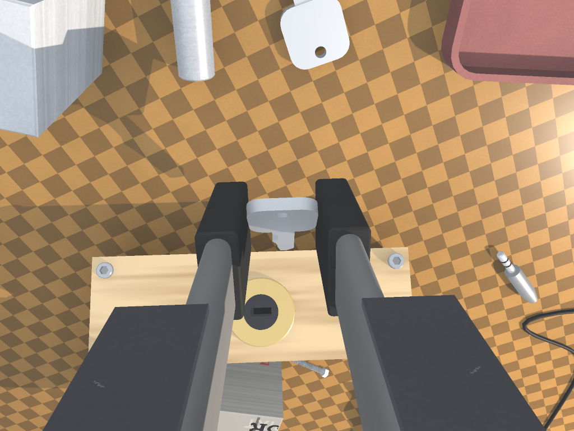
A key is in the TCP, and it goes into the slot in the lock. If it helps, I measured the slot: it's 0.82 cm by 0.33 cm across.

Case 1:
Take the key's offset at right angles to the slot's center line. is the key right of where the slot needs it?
yes
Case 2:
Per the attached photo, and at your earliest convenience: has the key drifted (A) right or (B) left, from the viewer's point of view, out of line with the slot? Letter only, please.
A
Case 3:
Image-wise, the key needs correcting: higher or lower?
Lower
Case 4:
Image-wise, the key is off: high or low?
High
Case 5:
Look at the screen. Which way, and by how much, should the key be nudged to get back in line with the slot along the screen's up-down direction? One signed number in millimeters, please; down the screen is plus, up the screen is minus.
+24.6 mm
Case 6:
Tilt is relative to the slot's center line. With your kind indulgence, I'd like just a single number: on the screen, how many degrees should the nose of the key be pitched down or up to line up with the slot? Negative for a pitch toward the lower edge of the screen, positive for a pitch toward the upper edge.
+8.8°
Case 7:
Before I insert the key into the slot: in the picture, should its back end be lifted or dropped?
Dropped
